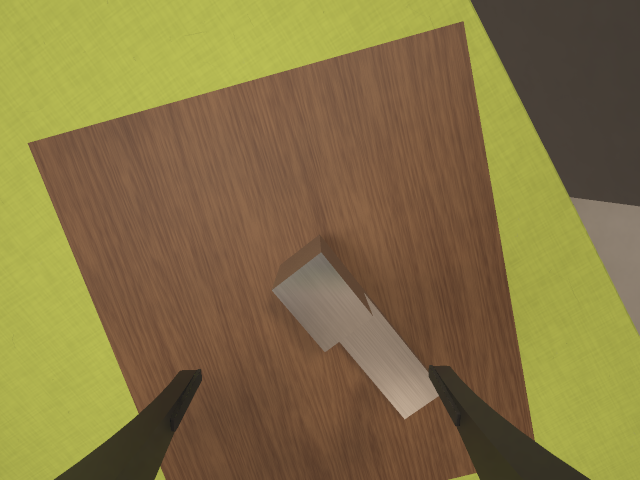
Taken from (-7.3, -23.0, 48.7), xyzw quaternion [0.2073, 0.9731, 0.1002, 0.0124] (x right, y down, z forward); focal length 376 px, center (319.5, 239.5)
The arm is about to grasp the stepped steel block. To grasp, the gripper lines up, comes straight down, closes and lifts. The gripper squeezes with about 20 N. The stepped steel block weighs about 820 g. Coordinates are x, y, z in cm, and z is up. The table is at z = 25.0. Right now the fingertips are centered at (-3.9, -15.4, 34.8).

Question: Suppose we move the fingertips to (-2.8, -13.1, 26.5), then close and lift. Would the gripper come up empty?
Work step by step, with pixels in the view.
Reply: Open fingertips: (239, 338) and (384, 336)
Their height above the table: 1.5 cm
Way in: clear.
Between the pads: nothing. They close 0.4 cm short of it.
Answer: Yes.

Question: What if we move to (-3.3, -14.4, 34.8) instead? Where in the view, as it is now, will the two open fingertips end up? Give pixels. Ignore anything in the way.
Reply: (199, 400) and (422, 396)

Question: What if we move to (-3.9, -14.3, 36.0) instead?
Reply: (206, 415) and (447, 411)
